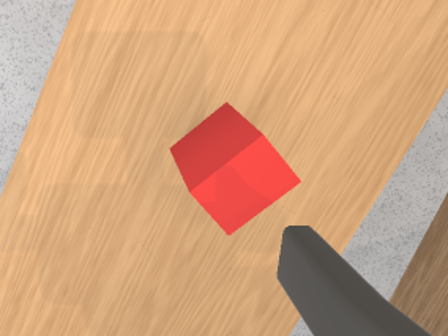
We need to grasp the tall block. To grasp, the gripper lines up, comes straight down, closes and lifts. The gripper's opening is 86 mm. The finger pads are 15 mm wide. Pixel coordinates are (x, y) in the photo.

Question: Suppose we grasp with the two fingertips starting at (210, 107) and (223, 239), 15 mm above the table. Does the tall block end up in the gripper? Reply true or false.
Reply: true
